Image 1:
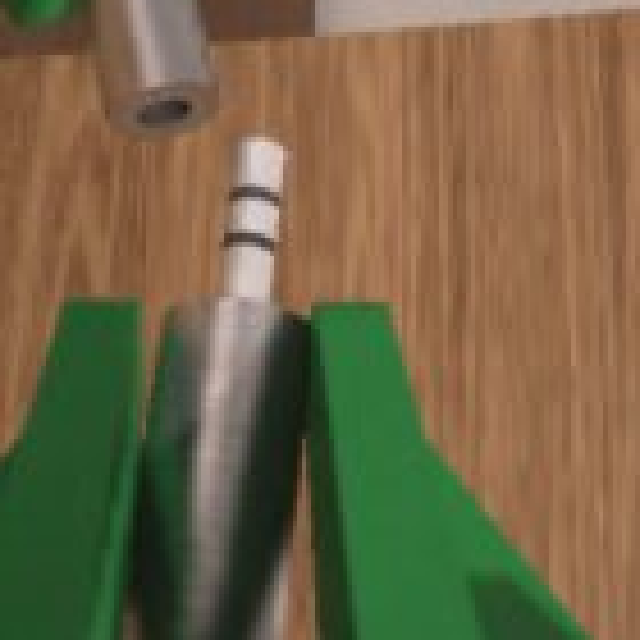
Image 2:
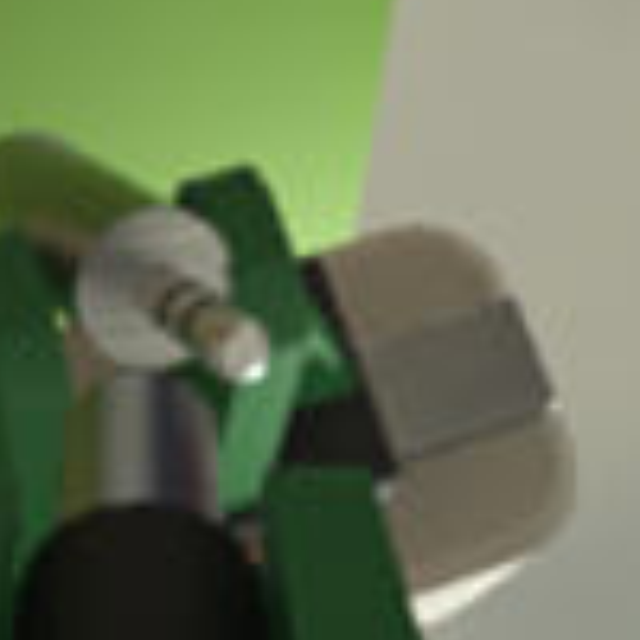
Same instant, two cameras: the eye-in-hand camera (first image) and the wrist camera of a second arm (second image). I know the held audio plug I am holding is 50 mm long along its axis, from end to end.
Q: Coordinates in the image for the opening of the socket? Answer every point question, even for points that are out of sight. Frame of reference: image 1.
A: (164, 112)
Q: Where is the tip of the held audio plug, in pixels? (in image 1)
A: (261, 146)
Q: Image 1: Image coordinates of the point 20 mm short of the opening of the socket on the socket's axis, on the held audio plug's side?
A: (232, 385)
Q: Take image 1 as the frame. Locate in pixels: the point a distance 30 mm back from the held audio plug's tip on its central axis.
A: (207, 565)
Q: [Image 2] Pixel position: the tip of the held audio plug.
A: (244, 352)
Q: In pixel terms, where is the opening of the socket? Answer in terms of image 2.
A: (138, 439)
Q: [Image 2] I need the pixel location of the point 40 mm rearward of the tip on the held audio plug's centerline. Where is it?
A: (37, 202)
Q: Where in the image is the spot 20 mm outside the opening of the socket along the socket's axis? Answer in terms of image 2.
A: (137, 284)
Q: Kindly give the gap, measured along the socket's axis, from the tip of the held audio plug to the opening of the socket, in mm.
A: 2.9 mm
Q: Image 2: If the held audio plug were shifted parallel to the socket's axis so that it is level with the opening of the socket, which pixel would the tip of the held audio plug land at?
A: (247, 377)
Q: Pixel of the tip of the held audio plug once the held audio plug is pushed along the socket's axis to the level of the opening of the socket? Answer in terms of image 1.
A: (251, 110)
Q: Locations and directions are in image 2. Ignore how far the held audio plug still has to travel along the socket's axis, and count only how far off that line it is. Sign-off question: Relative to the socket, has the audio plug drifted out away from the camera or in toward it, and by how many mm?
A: In toward the camera, 3.2 mm
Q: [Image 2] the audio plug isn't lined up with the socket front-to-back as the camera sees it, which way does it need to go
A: back, away from the camera
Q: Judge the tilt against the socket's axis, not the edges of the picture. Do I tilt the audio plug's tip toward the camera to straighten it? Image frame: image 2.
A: No.
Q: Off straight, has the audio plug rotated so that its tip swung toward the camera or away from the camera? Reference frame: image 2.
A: Toward the camera
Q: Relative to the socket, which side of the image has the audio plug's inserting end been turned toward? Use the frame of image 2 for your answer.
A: Right
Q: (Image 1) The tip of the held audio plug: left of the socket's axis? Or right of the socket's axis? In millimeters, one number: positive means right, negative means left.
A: +5.9
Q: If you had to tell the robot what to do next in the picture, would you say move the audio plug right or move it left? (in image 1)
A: I'd say move it left.
